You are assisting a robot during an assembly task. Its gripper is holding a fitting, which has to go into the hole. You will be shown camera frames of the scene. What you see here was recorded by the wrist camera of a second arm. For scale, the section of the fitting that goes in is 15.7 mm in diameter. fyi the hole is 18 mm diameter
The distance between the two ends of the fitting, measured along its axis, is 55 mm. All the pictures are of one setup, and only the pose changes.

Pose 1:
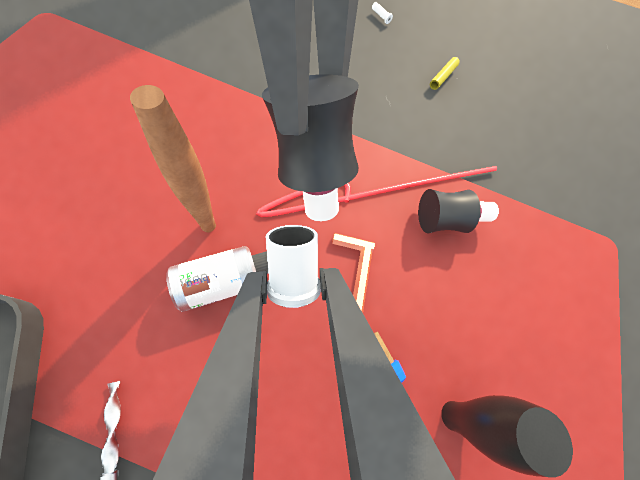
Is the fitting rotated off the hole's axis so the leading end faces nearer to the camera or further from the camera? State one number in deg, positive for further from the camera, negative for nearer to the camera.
+15.4
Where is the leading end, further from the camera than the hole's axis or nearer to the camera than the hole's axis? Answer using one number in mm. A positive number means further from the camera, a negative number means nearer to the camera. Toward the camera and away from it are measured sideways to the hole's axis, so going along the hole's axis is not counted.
+19.3
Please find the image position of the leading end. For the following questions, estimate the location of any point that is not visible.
(322, 211)
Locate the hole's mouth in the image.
(291, 235)

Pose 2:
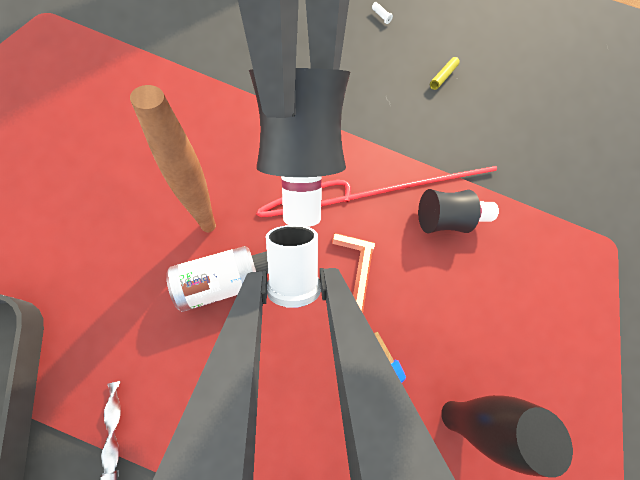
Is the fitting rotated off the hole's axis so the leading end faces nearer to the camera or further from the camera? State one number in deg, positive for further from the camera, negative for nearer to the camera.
-1.3
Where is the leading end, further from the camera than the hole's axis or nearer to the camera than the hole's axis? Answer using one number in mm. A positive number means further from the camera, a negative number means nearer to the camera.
+1.5
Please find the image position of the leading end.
(302, 220)
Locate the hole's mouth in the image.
(291, 235)
